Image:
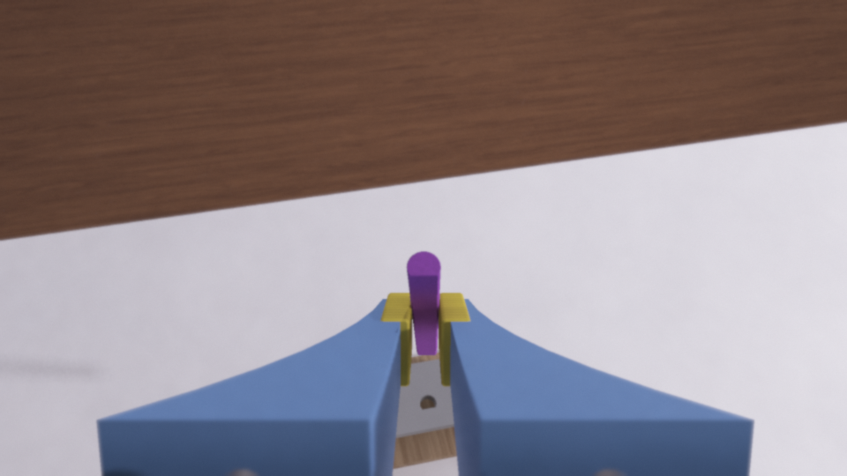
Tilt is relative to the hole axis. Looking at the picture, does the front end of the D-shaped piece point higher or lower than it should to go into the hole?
higher
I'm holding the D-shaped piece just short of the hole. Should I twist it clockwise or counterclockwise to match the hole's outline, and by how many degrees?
Counterclockwise, 11 degrees.
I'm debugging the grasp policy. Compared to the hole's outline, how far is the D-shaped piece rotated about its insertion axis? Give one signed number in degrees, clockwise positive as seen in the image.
11°
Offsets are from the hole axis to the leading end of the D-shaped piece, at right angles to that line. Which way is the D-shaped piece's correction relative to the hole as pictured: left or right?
Right
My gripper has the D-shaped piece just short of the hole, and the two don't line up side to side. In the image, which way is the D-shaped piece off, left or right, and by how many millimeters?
Left, 3.5 mm
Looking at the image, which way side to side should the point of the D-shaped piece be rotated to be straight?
Left
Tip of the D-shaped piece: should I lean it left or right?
Left.
